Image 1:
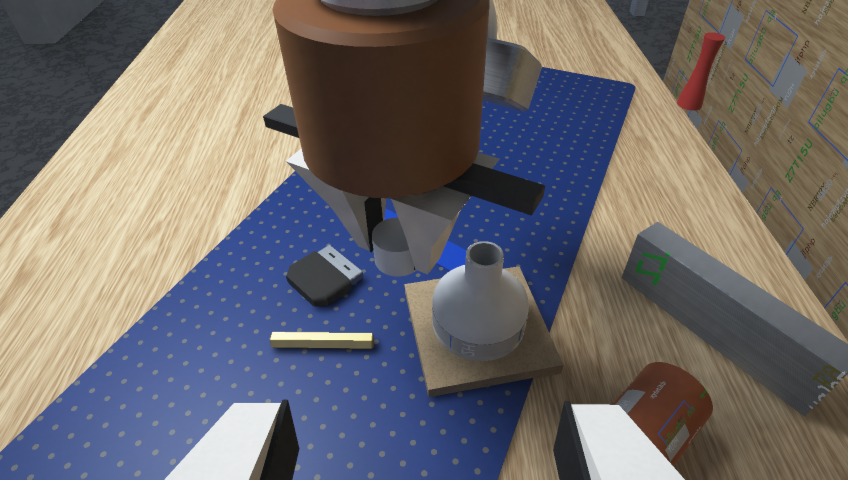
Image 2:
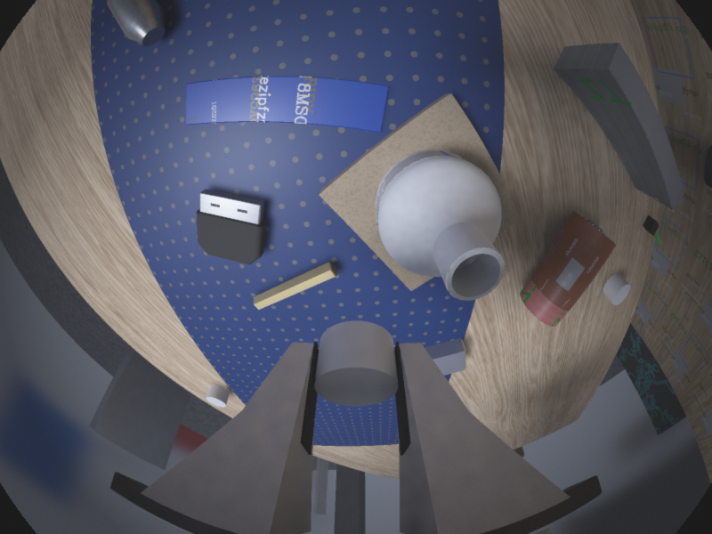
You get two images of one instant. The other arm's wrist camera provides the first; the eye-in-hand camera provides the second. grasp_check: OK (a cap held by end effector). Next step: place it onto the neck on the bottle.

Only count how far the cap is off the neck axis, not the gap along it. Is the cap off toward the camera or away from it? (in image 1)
toward

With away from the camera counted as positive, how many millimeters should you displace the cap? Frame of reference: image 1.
6.5 mm

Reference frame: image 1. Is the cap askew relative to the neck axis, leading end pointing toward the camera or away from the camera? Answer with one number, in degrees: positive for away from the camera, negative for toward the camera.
0
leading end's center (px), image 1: (399, 258)
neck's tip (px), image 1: (485, 254)
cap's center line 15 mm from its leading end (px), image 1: (397, 235)
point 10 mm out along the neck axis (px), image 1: (486, 238)
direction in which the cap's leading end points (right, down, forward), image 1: [0.01, 0.72, 0.70]
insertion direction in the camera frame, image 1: [0.01, 0.72, 0.70]
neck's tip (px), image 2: (476, 276)
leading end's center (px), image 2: (356, 344)
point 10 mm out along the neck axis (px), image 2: (490, 301)
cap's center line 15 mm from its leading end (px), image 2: (356, 387)
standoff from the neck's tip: 2.6 mm
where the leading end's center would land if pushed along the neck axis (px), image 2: (356, 338)
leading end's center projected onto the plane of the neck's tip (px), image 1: (399, 262)

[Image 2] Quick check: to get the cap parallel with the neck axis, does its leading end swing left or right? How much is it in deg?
0°

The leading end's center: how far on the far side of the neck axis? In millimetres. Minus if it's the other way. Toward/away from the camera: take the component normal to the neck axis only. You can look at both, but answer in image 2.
13.4

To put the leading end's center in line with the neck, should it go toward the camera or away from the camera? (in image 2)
toward
